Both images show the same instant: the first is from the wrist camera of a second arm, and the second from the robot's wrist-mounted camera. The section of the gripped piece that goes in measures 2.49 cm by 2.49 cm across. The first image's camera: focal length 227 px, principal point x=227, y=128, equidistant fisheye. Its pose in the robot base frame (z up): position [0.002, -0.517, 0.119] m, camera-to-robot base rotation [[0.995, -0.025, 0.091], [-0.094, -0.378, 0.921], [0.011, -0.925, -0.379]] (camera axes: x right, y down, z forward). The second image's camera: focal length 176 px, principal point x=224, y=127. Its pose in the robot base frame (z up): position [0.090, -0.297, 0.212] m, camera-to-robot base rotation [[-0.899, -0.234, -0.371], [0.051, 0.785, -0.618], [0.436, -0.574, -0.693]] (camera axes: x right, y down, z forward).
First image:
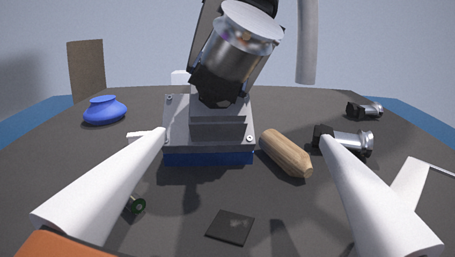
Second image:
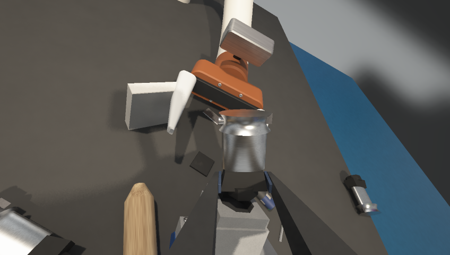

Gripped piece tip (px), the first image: x=211, y=89
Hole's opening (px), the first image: x=217, y=93
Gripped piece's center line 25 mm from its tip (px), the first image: x=223, y=68
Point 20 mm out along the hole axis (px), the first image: x=218, y=76
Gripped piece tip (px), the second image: x=242, y=191
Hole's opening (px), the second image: x=236, y=200
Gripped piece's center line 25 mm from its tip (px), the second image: x=243, y=165
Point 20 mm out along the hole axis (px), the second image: x=243, y=179
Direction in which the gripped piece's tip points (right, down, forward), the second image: [0.00, 0.96, 0.27]
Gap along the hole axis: 7 mm
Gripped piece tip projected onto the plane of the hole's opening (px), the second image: x=239, y=199
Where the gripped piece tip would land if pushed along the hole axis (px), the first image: x=211, y=95
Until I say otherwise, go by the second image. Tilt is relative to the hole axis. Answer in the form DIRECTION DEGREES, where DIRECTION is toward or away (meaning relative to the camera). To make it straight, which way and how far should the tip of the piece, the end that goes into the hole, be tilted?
toward 11
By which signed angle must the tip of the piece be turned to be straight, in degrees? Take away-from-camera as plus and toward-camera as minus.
-11°
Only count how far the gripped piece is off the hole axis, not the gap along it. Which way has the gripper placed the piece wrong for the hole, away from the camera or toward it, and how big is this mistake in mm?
Away from the camera, 4 mm.
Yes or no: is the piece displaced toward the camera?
No
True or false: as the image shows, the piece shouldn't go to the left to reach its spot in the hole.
False
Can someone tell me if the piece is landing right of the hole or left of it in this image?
It's landing right of it.
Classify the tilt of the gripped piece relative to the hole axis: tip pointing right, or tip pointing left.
Right
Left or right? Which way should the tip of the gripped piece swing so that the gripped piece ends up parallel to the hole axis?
Left
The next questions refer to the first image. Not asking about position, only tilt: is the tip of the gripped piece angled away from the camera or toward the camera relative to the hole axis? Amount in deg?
1° toward
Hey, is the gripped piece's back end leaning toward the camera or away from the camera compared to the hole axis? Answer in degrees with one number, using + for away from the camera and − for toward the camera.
1
